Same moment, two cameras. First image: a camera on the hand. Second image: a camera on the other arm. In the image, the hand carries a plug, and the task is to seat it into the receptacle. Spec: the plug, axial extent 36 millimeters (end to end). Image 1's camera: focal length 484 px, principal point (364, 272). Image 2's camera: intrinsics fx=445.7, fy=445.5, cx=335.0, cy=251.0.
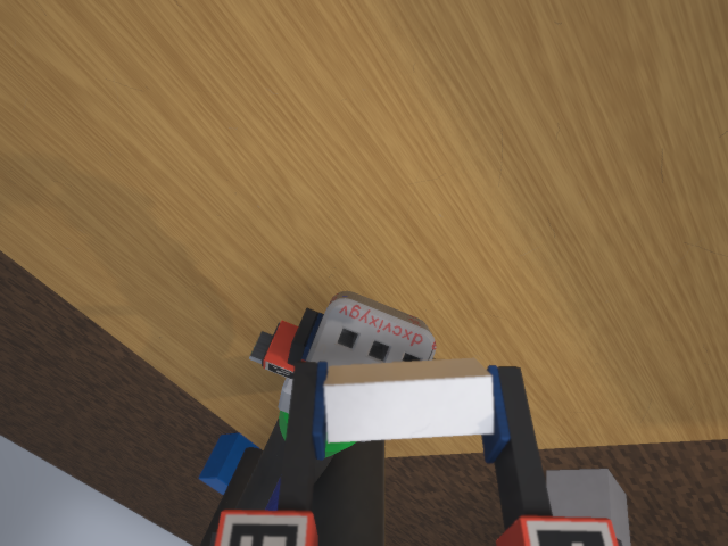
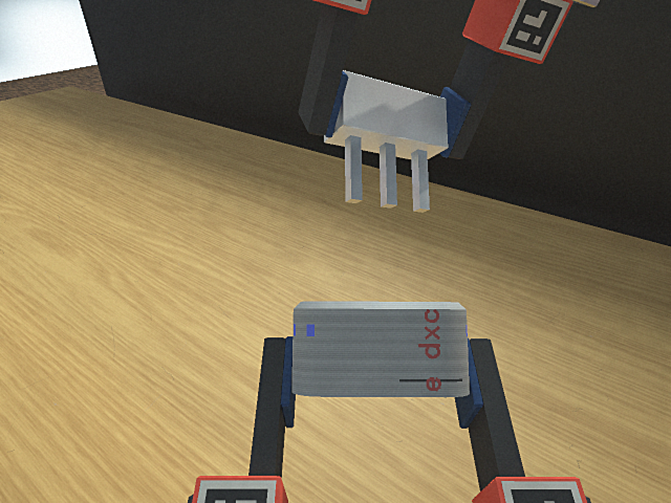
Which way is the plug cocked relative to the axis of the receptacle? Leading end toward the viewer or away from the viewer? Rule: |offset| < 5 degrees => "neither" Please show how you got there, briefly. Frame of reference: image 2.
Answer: Leading end at (388, 206)
30 mm back along its center line: (386, 113)
If it were straight, that would be at (387, 112)
The difference has a component of 1.4 px away from the viewer
At about 1.44 px/mm, that's 1.4 / 1.44 = 1.0 mm
Its back end leans asin(1.0 / 30) = 2° that way, so its leading end points toward the viewer
So: neither

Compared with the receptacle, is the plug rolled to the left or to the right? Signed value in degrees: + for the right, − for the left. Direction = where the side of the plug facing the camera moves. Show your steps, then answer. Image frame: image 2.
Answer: Across its leading end, its midline runs from (348, 200) to (426, 211)
Matched to the receptacle, that would run from (343, 206) to (434, 205)
So it's rolled about 25° to the right
So: 25

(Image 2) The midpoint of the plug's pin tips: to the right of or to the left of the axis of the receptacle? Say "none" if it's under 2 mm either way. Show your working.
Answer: Leading end at (388, 206), receptacle at (380, 304)
Gap along the axis ≈ 29.6 mm
Pushed straight in, it lands at (390, 304)
Its miss has a component of 10.1 px to the right
Scale that way ≈ 3.51 px/mm
Offset = 10.1 / 3.51 = 2.9 mm
So: right

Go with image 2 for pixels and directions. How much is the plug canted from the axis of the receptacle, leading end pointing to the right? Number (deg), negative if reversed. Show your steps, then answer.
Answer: Leading end at (388, 206)
30 mm back along its center line: (386, 113)
If it were straight, that would be at (387, 112)
The difference has a component of 1.3 px to the left
At about 3.22 px/mm, that's 1.3 / 3.22 = 0.4 mm
Its back end leans asin(0.4 / 30) = 1° that way, so its leading end points to the right
So: 1

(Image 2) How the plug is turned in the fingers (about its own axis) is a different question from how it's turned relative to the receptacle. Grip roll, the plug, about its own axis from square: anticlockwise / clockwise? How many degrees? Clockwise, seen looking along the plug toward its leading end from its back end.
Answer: 5 degrees anticlockwise

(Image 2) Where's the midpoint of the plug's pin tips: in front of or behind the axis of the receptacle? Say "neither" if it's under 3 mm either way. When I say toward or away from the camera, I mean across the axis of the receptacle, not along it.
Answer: behind

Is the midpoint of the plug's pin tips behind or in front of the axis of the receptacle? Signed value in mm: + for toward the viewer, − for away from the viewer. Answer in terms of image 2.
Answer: -5.1

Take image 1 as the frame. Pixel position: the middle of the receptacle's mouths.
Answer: (378, 351)

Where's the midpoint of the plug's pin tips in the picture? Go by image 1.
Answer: (398, 367)

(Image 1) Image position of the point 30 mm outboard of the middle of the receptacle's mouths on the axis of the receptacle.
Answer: (381, 377)

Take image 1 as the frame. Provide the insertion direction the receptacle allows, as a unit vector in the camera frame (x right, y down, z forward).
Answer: [0.01, -0.10, 1.00]

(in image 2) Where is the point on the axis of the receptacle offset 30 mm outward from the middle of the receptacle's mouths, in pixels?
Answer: (379, 200)

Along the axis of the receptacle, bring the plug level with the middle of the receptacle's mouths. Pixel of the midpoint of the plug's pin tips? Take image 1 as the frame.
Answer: (392, 342)

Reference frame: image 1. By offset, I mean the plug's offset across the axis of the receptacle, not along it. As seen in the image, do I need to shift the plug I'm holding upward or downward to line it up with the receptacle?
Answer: downward

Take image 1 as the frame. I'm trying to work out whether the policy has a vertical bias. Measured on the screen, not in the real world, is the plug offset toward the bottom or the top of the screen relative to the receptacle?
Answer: Top
